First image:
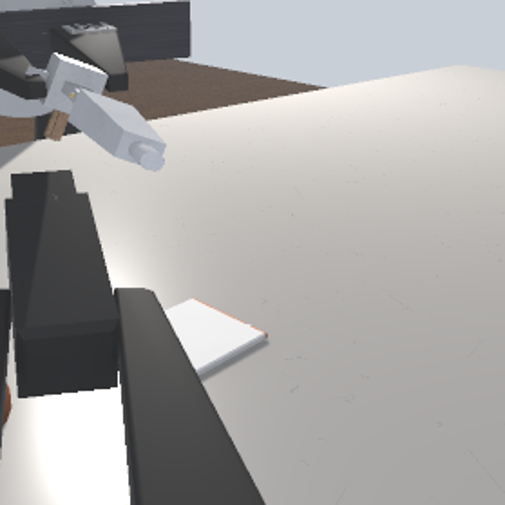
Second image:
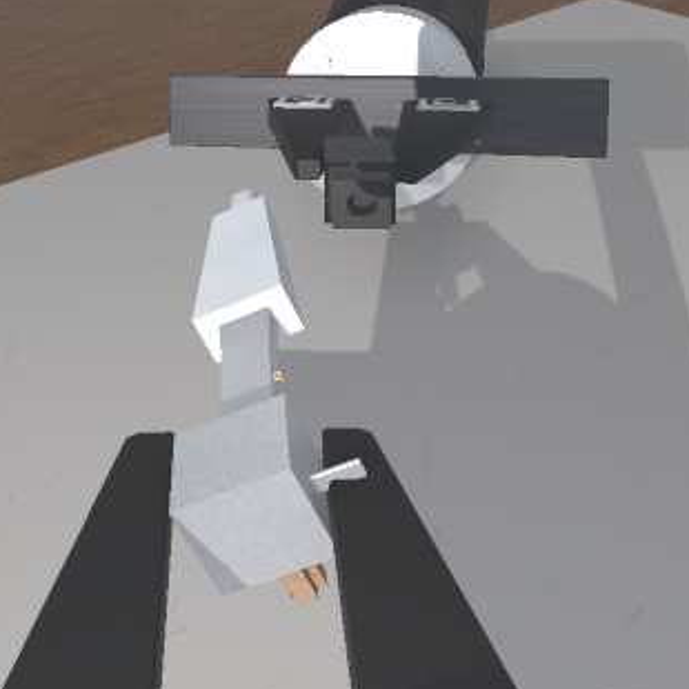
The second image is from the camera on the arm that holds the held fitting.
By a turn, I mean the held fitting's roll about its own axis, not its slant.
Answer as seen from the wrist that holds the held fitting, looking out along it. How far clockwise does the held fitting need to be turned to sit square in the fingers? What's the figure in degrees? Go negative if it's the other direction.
24

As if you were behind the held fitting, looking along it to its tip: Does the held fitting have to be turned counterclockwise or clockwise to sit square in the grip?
Clockwise

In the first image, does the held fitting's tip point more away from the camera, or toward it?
Toward

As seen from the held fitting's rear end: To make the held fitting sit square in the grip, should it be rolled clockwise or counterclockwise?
Clockwise

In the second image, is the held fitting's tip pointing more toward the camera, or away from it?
Away
